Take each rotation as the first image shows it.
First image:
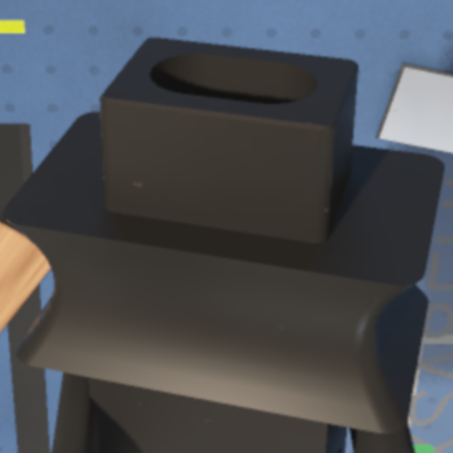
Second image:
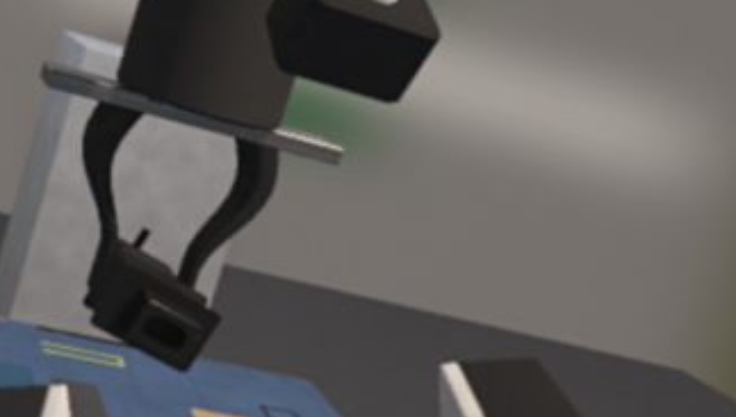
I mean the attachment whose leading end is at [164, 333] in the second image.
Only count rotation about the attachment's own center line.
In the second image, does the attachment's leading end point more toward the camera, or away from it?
Toward

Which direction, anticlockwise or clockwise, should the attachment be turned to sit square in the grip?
Anticlockwise
